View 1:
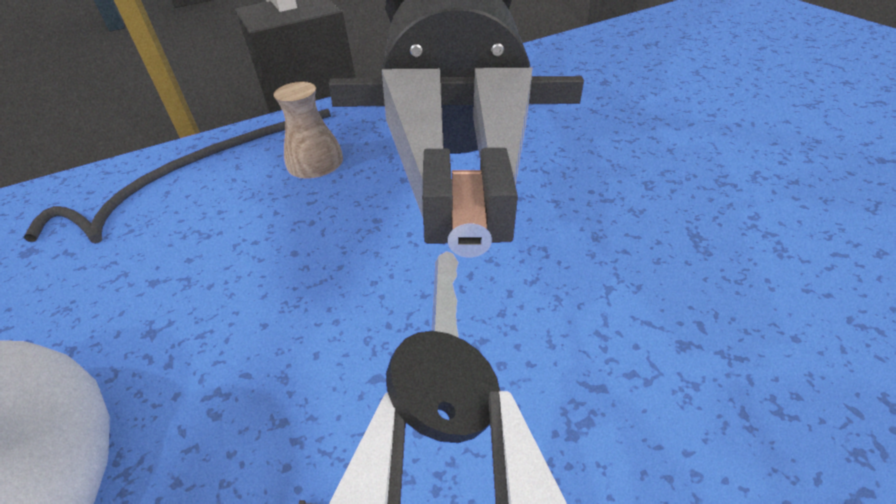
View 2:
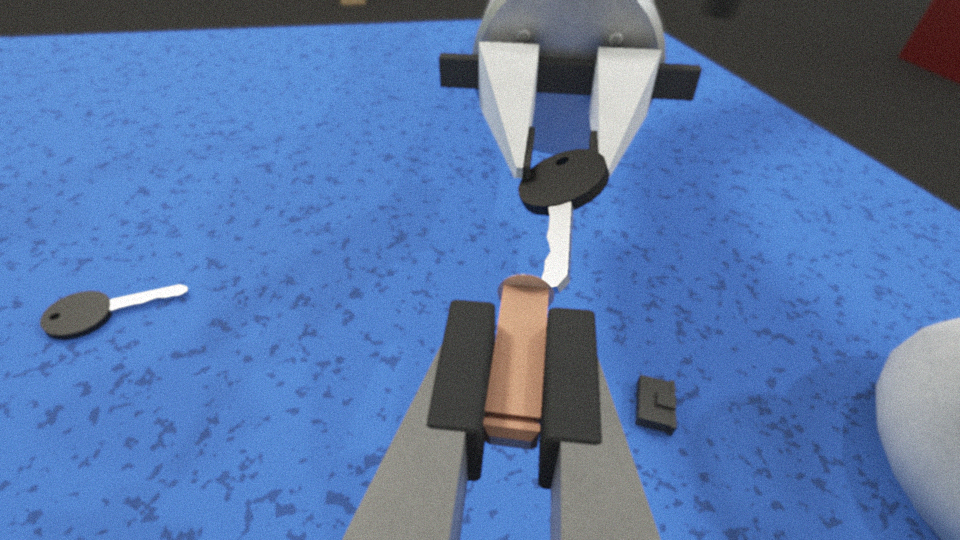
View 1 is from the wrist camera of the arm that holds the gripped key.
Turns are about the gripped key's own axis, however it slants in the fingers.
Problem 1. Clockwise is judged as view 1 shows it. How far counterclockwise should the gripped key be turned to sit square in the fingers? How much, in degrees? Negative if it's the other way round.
23

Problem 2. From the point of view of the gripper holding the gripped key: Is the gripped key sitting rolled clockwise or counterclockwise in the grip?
Clockwise

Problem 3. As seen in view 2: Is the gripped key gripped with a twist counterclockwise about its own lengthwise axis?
Yes
